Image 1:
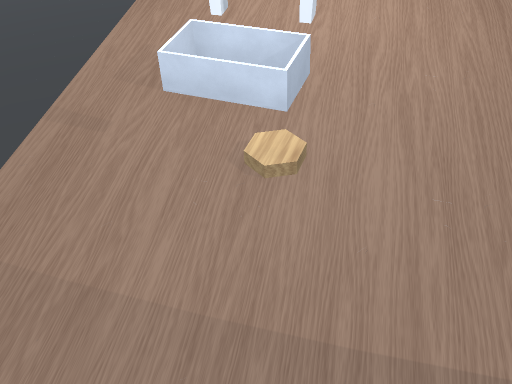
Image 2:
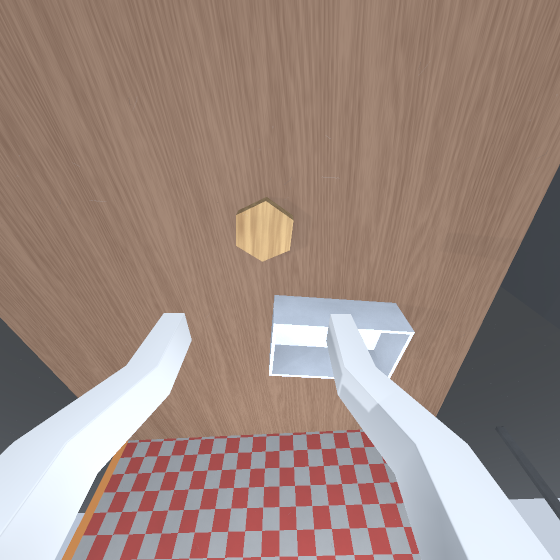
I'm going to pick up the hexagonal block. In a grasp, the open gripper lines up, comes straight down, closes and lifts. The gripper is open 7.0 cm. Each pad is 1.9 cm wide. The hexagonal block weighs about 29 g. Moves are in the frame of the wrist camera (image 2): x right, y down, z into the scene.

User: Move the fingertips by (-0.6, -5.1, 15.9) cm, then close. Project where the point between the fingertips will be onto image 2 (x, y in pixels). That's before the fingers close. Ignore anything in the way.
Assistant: (265, 256)

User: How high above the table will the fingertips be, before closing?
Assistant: 0.5 cm

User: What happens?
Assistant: A finger catches its edge, and pushes it aside.
